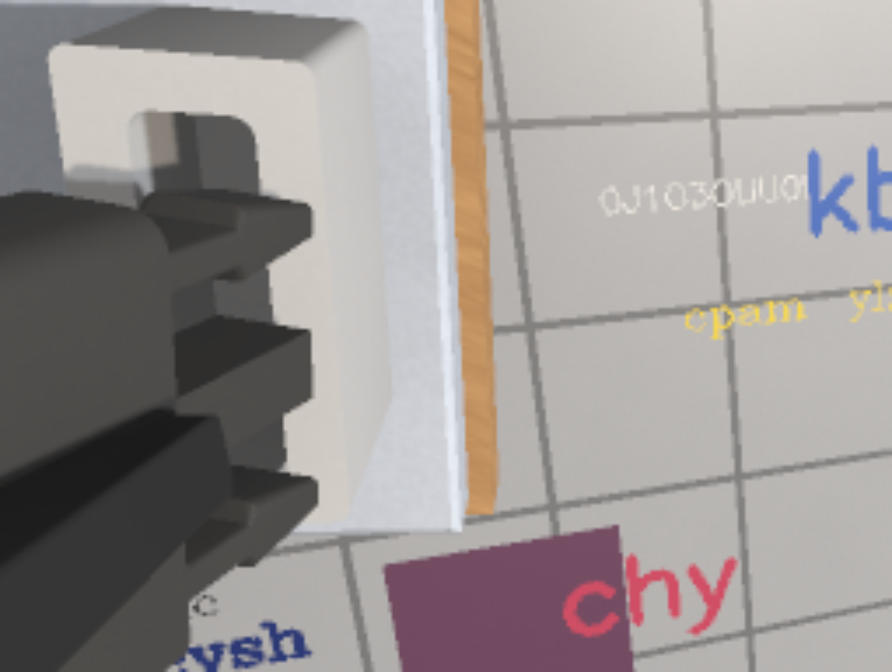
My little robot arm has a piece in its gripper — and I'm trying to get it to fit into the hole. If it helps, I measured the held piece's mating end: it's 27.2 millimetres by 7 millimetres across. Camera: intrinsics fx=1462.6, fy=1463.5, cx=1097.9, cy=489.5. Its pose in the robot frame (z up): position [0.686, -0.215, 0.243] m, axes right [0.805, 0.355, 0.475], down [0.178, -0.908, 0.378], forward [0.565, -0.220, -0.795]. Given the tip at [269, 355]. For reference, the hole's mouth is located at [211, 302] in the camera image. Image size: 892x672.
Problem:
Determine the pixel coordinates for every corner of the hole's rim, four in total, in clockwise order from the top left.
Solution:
[123, 109], [253, 117], [288, 474], [171, 475]

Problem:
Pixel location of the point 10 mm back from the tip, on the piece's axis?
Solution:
[193, 394]

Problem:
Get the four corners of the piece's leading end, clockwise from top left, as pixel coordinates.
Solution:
[215, 187], [312, 203], [318, 509], [228, 495]

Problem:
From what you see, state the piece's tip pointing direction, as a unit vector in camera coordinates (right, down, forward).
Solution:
[0.00, -0.36, 0.93]

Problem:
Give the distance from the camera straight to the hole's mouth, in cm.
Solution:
13.2 cm

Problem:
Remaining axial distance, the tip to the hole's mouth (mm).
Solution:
3 mm

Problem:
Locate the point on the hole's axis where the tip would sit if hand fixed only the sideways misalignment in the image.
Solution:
[200, 315]

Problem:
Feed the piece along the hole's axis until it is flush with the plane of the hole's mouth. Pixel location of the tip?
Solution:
[277, 341]

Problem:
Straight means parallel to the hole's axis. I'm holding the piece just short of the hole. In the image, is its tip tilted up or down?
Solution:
Down

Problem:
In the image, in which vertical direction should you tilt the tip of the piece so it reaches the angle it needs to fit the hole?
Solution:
Up

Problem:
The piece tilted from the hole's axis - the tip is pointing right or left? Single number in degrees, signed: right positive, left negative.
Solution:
17

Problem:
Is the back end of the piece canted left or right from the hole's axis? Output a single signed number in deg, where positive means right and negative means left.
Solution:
-17

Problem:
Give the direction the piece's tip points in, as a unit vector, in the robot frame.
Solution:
[0.46, 0.12, -0.88]

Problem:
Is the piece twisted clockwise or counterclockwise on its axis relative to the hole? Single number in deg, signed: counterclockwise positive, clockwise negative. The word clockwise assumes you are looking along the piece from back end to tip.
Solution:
-3

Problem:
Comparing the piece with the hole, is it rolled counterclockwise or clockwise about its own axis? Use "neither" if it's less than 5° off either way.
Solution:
neither

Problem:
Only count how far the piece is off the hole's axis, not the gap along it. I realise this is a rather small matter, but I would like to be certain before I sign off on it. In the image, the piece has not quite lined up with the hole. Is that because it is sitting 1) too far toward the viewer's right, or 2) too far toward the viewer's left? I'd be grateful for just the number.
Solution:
1

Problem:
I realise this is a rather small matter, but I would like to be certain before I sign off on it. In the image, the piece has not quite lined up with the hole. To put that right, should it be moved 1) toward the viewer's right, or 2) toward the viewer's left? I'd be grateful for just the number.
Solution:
2

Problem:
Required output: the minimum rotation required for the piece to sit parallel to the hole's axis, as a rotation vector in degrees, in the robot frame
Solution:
[-4, 17, 0]

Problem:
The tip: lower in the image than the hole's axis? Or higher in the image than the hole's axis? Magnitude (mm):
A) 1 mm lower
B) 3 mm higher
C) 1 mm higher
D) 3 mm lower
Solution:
D

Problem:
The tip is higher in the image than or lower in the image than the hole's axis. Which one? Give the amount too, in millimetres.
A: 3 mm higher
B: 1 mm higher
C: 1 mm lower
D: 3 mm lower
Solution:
D

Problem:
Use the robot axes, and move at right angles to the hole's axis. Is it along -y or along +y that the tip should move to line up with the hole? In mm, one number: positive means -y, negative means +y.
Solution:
-2
